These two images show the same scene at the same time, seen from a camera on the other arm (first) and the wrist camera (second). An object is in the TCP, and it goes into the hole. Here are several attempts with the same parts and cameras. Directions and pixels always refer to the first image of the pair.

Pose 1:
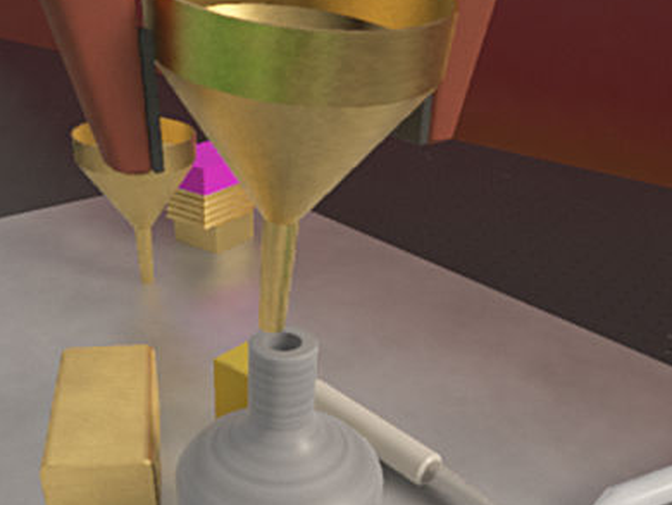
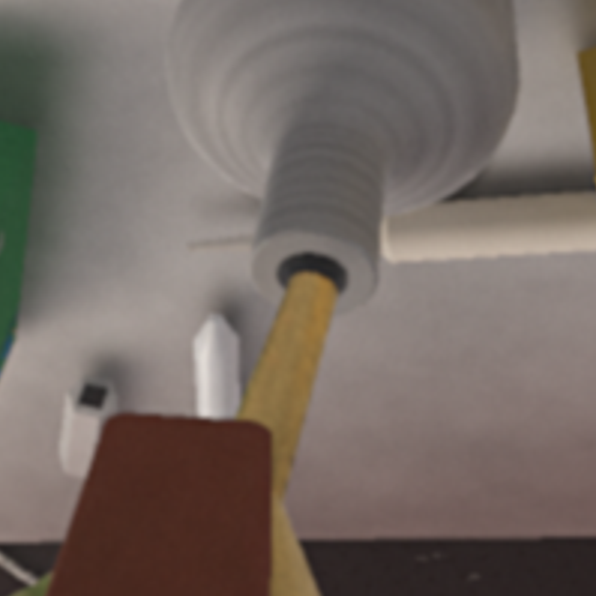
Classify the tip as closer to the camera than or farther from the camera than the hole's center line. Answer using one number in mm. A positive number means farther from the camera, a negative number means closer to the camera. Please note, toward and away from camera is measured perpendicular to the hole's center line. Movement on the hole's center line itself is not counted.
-0.9
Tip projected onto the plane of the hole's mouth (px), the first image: (271, 343)

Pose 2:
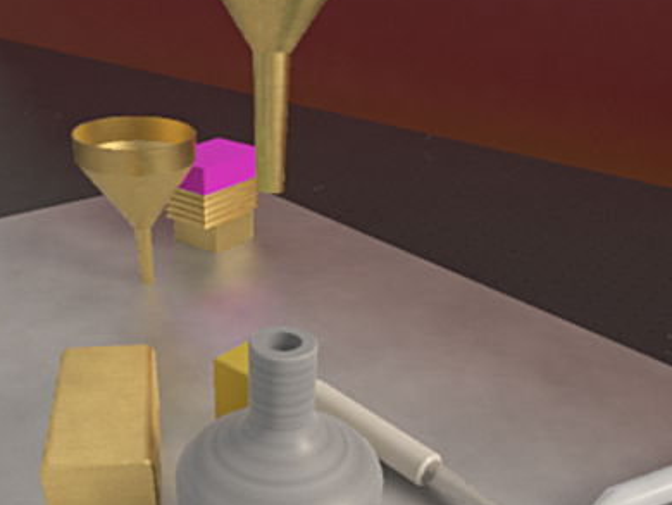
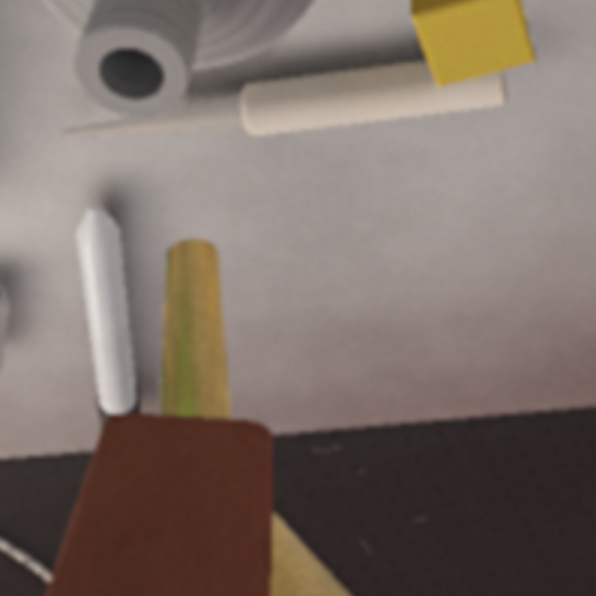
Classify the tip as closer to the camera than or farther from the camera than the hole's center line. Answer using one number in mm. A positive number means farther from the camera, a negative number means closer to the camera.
11.4
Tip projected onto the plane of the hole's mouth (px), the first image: (267, 317)

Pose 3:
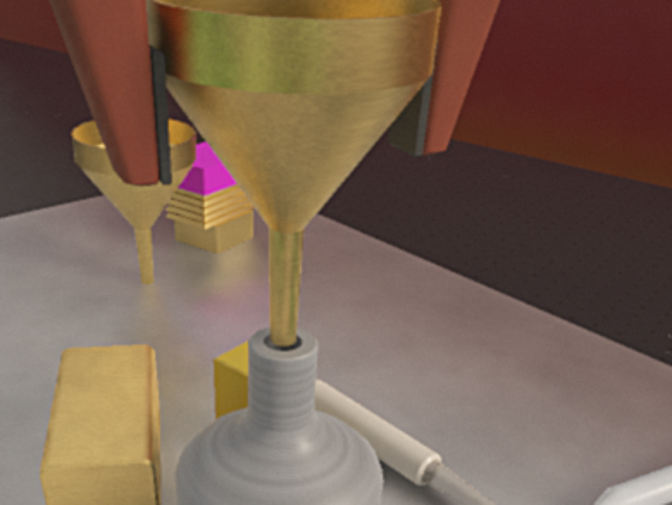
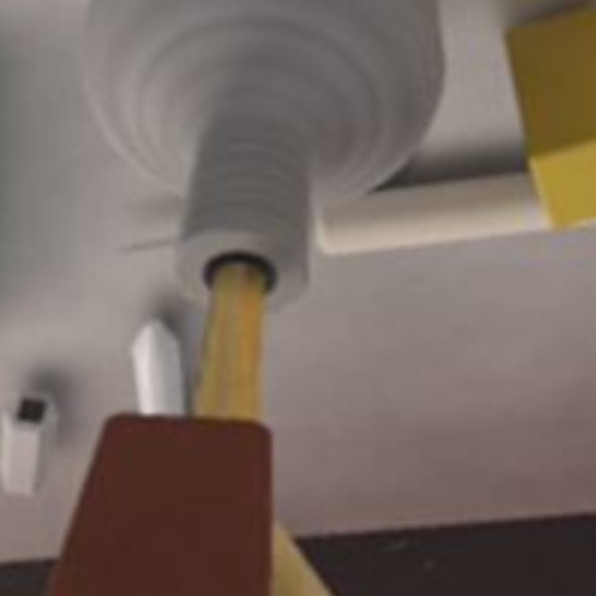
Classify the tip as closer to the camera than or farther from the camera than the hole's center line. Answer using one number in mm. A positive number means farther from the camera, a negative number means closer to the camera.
0.0
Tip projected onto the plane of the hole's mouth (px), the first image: (283, 341)

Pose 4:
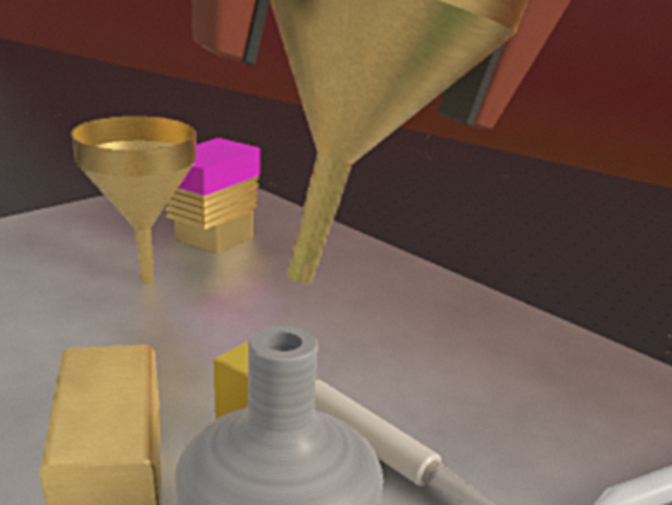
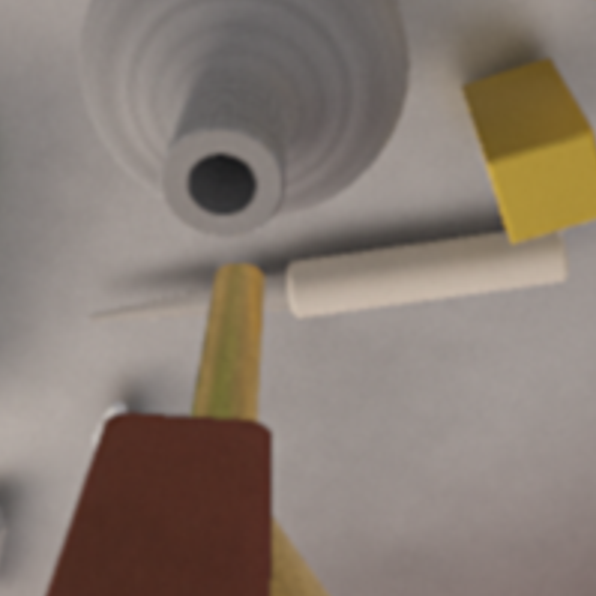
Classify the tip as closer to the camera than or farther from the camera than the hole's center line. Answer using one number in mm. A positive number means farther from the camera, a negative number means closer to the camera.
5.5
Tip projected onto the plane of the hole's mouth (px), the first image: (297, 330)

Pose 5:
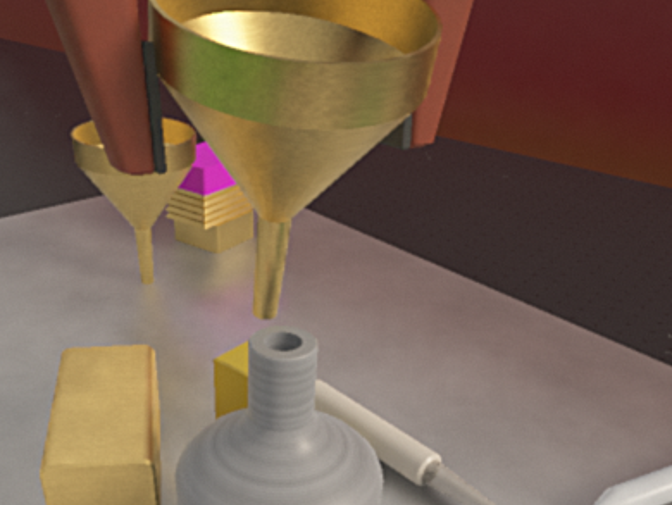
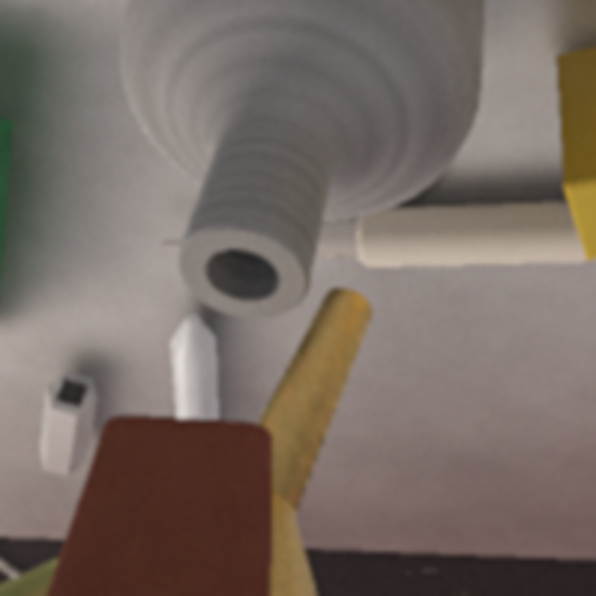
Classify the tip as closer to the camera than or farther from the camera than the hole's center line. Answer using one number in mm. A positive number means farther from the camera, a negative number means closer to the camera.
11.8
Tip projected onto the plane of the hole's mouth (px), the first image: (264, 316)
